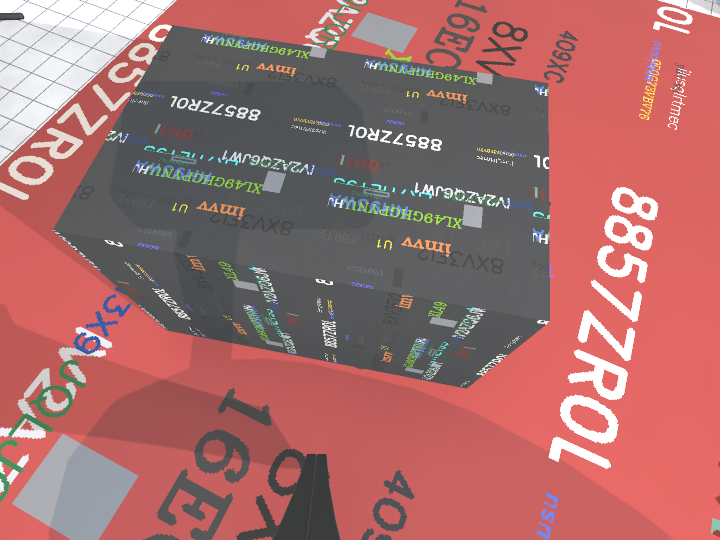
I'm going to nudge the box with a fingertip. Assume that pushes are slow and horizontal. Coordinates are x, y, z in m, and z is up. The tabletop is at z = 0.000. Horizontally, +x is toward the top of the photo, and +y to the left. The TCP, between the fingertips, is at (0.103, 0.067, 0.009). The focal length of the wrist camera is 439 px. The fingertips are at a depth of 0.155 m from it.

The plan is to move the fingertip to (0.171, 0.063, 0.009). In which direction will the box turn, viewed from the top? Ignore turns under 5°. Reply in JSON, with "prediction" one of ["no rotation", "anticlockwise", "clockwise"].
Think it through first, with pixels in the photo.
The push goes from (316, 468) to (334, 293).
In the photo, it goes mostly up.
The center of mass is at (332, 223). Projected to the push's height, it's at (334, 262).
The push's line passes through the center of mass.
Pushing up, through the center of mass, slides it with almost no turn.
Answer: {"prediction": "no rotation"}
